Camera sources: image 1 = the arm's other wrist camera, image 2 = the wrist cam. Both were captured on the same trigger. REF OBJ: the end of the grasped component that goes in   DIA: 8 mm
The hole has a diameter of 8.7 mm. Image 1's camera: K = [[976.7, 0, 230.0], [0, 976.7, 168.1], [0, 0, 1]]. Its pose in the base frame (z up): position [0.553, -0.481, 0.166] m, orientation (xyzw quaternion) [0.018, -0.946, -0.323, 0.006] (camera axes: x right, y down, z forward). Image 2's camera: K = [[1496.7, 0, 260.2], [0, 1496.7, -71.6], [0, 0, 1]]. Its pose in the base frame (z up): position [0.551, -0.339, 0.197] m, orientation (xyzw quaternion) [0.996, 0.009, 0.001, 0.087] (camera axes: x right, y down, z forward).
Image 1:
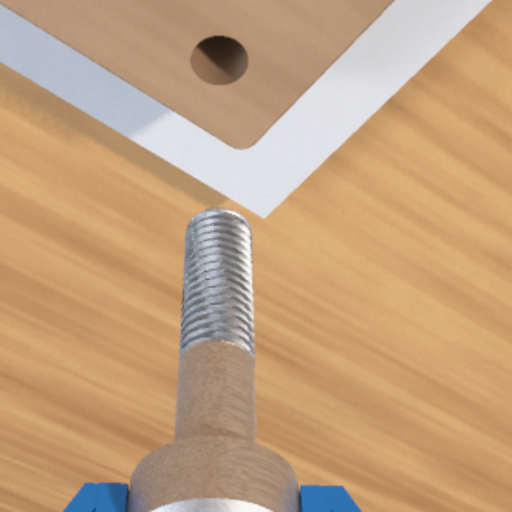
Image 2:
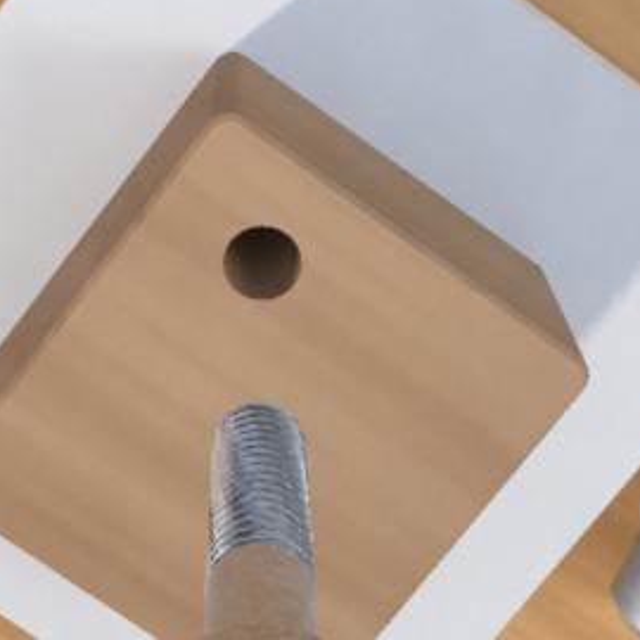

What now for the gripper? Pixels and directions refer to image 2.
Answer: It's lined up and straight, so slide it straight in.
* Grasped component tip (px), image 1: [218, 231]
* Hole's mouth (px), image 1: [219, 60]
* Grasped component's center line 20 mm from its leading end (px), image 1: [216, 359]
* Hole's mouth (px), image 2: [262, 263]
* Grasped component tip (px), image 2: [259, 442]
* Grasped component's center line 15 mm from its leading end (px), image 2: [259, 544]
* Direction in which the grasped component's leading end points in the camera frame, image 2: [0.00, -0.18, 0.98]
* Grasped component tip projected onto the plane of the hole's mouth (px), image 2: [259, 263]
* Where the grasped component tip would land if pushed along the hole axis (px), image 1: [221, 60]
